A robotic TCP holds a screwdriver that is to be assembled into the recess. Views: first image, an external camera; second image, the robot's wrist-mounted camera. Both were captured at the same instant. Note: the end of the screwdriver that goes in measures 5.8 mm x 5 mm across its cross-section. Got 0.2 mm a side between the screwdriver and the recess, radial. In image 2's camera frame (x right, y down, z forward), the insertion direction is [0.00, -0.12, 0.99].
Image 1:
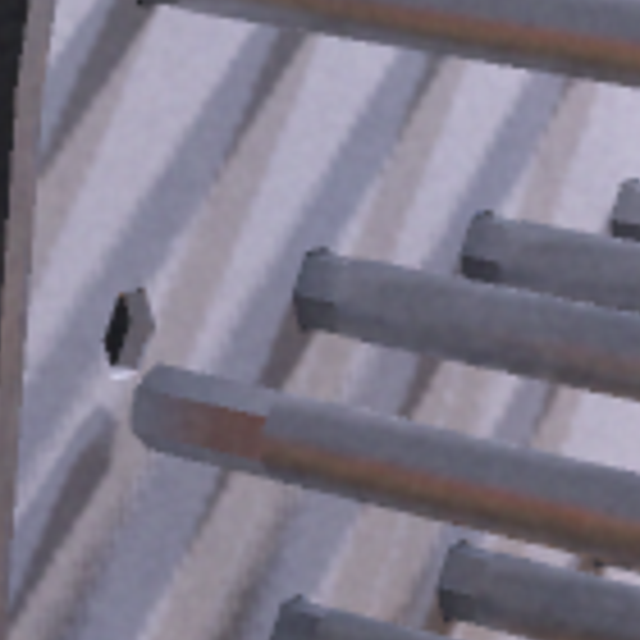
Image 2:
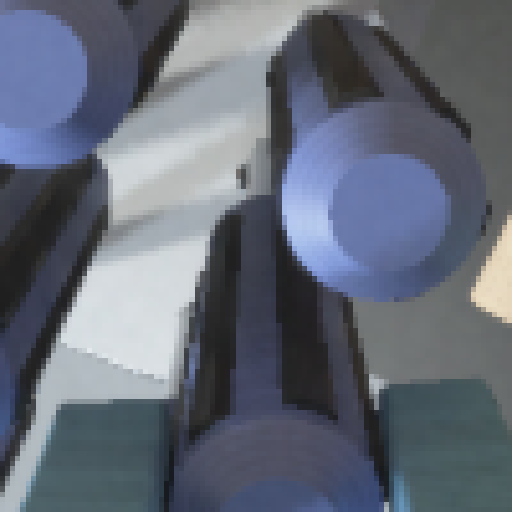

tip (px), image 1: [147, 405]
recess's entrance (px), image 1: [129, 333]
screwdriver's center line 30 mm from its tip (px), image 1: [572, 505]
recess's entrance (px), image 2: [255, 177]
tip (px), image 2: [267, 153]
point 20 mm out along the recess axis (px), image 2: [255, 205]
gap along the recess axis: 2 mm
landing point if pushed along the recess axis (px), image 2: [267, 151]
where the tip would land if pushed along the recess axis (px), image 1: [123, 399]
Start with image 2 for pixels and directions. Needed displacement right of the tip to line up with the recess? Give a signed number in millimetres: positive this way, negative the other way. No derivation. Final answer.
-2
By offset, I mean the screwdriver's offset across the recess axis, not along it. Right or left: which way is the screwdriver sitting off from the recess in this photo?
right
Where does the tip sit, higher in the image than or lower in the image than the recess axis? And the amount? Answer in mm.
higher, 4 mm
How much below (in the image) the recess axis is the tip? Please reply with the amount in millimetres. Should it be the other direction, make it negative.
-4
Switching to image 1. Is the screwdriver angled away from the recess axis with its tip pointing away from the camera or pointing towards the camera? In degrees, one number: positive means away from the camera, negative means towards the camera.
0
